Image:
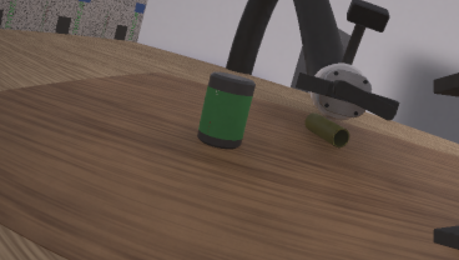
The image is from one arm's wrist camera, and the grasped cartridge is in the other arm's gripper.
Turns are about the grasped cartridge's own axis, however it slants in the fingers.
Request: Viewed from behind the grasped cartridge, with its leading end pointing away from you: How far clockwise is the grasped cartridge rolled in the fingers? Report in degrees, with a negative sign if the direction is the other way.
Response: -11

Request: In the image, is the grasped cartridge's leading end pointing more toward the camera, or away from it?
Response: Toward

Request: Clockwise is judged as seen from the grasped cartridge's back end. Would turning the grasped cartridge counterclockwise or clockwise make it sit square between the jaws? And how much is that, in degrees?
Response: Clockwise, 11°

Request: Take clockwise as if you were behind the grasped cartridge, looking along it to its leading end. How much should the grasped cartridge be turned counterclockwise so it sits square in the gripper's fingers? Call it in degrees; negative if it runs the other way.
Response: -11
